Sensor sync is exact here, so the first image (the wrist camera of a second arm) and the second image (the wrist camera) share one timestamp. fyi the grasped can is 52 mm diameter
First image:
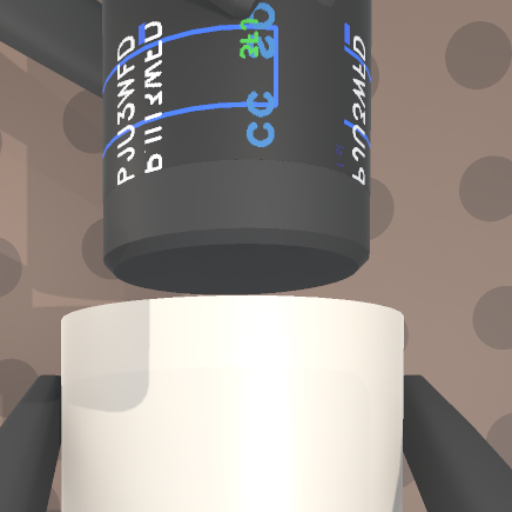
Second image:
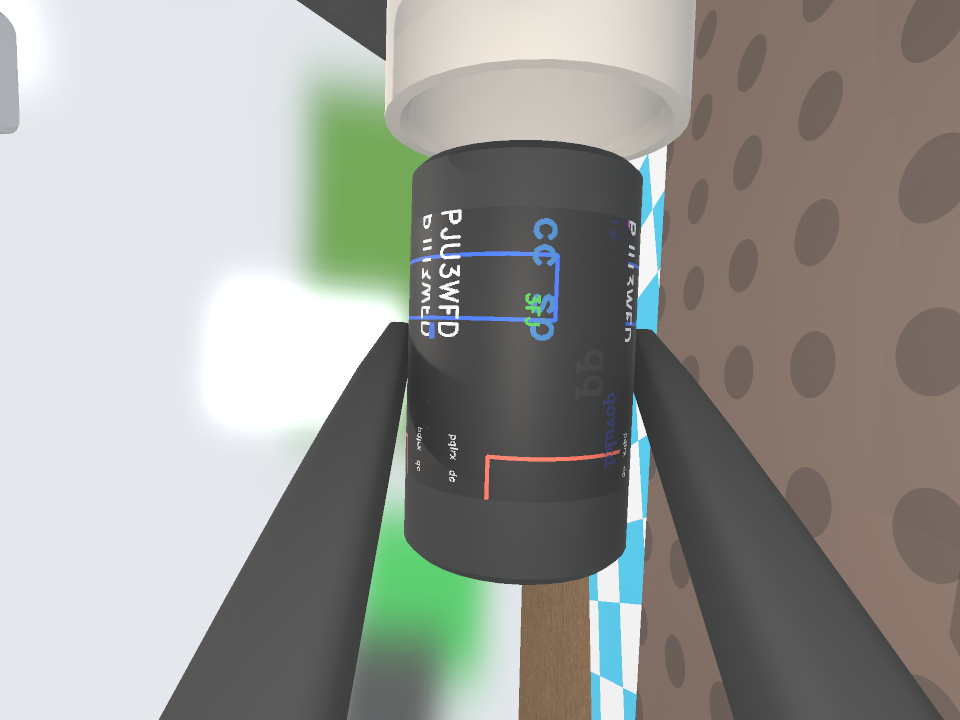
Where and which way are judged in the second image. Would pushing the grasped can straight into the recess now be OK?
Yes. It's lined up and straight, so push it straight in.
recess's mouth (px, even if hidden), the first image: (228, 324)
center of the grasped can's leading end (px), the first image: (234, 274)
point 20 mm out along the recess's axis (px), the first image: (229, 224)
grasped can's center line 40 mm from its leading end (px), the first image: (234, 71)
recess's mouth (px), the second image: (533, 131)
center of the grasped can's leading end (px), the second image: (526, 175)
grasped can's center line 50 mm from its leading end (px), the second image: (518, 391)
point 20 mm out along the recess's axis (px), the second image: (530, 219)
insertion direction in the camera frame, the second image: [0.03, -1.00, -0.06]
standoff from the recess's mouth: 10 mm
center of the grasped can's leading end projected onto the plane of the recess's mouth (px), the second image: (527, 132)
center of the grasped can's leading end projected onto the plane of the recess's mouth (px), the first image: (234, 323)
